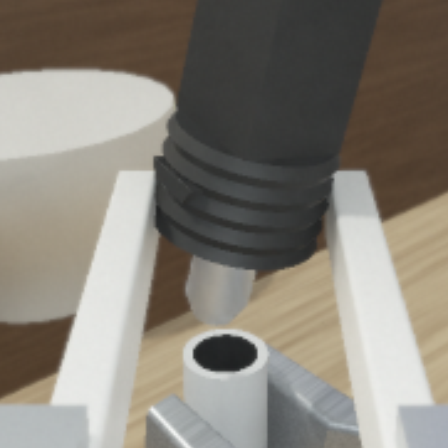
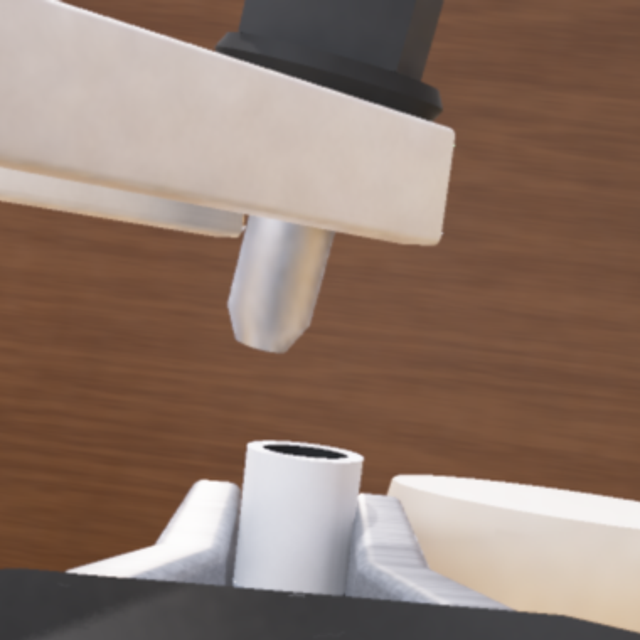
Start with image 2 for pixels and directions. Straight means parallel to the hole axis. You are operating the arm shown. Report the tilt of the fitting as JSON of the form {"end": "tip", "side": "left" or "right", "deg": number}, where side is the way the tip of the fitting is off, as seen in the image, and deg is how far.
{"end": "tip", "side": "left", "deg": 9}
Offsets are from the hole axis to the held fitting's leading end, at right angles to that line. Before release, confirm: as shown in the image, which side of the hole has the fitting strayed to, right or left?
Left
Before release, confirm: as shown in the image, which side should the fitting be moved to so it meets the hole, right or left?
Right
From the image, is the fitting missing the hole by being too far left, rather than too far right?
Yes
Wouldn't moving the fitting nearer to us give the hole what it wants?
No
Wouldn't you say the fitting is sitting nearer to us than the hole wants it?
Yes
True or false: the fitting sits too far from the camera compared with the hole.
False
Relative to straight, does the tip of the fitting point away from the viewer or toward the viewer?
away
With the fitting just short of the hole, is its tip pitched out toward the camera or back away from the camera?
Back away from the camera
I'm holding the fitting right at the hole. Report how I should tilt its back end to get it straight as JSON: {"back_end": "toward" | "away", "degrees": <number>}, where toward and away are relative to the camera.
{"back_end": "away", "degrees": 9}
